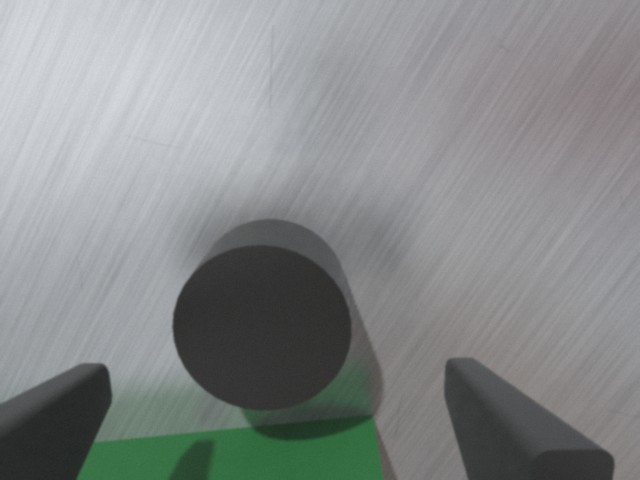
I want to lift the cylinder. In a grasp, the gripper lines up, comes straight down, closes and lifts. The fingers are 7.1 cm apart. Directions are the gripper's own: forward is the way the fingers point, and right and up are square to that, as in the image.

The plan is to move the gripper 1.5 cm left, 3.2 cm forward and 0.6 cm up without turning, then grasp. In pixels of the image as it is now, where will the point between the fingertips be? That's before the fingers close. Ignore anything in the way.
[230, 301]

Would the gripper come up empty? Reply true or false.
false
